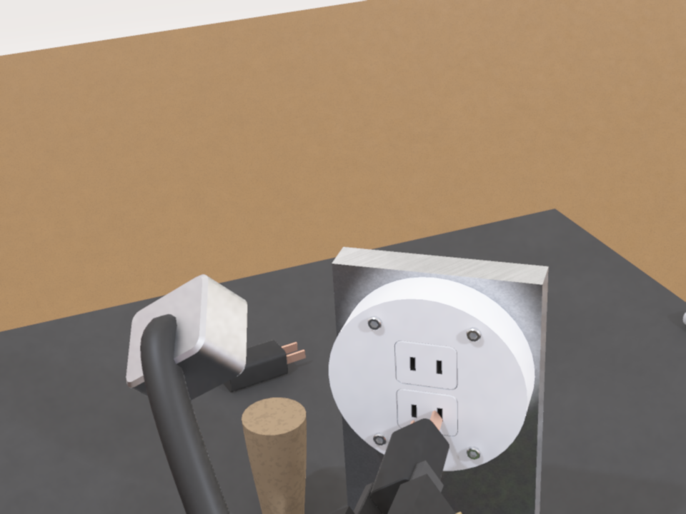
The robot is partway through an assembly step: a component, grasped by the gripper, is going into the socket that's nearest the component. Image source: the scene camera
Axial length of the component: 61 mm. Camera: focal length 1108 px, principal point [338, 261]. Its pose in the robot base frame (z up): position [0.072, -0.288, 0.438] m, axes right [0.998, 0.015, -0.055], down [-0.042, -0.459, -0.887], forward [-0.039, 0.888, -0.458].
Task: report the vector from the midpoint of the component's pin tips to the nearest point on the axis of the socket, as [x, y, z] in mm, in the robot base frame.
[-0.1, 0.0, 3.8]

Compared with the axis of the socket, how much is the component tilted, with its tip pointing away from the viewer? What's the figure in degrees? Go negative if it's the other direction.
1

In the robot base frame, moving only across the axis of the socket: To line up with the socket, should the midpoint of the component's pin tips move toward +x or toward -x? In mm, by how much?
0.1 mm -x

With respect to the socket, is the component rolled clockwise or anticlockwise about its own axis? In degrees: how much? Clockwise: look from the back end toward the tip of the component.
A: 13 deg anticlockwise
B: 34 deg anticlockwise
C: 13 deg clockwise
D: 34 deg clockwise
B

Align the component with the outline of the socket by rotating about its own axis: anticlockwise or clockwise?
clockwise

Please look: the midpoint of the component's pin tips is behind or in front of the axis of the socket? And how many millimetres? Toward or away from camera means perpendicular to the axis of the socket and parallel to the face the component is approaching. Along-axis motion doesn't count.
3.5 mm behind

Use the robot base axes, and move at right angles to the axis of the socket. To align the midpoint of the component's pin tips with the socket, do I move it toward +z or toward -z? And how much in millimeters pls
3.8 mm +z

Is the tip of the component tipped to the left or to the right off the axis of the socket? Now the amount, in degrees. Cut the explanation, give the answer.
3 deg left

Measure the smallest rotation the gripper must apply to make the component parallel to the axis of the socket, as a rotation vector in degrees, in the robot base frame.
[0, 0, -3]

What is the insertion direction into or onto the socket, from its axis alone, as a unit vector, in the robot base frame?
[0.29, 0.96, 0.00]

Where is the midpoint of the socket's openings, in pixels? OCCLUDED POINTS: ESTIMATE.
[426, 412]

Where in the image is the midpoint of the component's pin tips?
[427, 420]

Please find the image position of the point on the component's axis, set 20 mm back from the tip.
[419, 445]

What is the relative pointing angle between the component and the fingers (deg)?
4

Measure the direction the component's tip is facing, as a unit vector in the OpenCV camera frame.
[0.25, -0.46, 0.85]

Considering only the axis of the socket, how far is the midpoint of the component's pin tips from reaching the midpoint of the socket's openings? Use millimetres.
0.6 mm

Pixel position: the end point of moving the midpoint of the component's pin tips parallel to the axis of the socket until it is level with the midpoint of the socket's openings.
[427, 419]

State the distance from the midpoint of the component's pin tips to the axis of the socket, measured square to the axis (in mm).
3.8
